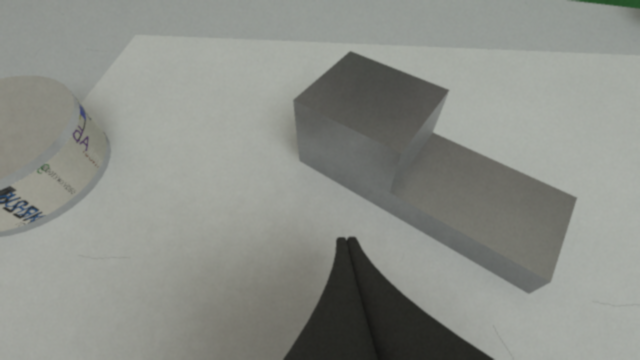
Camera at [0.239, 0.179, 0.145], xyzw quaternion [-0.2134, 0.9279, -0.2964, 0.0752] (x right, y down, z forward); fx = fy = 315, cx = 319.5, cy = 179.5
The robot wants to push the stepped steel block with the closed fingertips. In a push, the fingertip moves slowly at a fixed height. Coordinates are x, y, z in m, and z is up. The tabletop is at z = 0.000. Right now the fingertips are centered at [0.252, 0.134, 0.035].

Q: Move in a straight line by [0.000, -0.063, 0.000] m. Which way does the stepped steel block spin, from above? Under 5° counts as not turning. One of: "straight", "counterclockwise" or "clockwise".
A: straight

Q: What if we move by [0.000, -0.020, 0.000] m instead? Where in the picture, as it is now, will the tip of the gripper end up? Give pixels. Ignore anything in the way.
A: [366, 208]

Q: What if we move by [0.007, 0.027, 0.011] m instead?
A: [290, 303]

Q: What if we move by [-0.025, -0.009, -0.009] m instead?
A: [413, 267]

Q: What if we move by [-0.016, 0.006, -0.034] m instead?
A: [371, 308]
